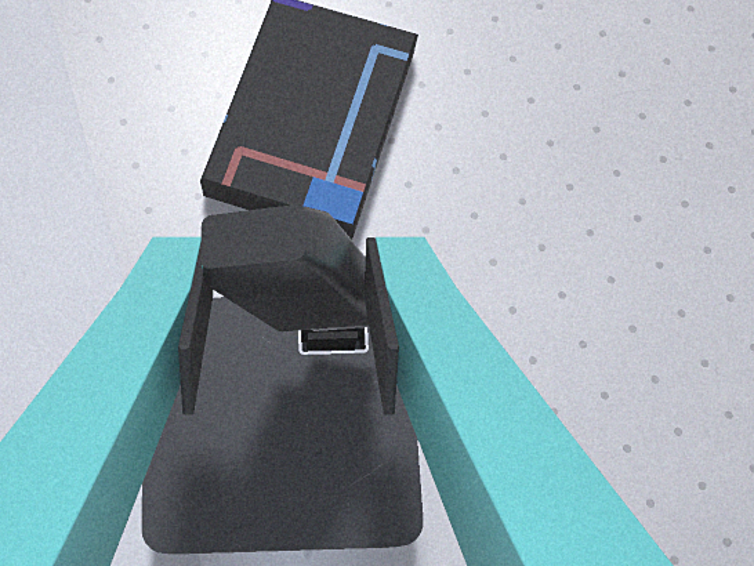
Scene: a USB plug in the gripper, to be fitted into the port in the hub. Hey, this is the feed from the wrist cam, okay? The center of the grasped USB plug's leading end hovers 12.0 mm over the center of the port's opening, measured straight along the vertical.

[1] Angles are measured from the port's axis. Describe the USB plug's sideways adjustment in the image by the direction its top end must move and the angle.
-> Right, 18°
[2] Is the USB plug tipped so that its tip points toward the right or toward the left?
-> Its tip points toward the right.
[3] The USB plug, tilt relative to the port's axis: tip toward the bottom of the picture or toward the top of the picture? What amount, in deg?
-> up, 2°
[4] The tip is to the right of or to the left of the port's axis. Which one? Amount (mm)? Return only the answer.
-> right, 1.6 mm
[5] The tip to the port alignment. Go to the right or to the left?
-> left
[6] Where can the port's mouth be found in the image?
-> (333, 338)
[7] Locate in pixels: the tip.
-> (344, 317)
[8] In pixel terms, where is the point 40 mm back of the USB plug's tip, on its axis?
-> (270, 252)
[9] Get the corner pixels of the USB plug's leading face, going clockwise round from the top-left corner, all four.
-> (312, 307), (377, 302), (378, 326), (313, 331)
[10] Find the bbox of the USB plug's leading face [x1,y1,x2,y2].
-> [312, 302, 378, 331]
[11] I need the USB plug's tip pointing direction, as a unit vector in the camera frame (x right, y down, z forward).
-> [0.32, 0.26, 0.91]
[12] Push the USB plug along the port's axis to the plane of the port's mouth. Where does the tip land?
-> (341, 333)
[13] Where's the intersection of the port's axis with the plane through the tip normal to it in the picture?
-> (336, 322)
